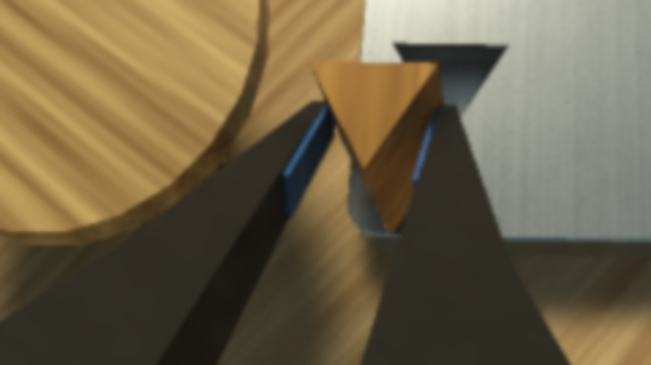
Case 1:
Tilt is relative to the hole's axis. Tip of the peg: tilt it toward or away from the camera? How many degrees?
Away, 2°
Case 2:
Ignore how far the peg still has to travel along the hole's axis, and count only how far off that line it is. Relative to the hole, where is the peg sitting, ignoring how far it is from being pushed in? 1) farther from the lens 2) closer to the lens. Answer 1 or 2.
2
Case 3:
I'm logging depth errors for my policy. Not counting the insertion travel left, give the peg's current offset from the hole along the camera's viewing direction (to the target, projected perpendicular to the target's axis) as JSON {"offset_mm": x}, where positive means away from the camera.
{"offset_mm": -15}
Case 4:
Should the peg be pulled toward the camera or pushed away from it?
pushed
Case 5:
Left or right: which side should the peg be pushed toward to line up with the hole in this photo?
right
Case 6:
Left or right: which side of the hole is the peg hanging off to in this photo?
left
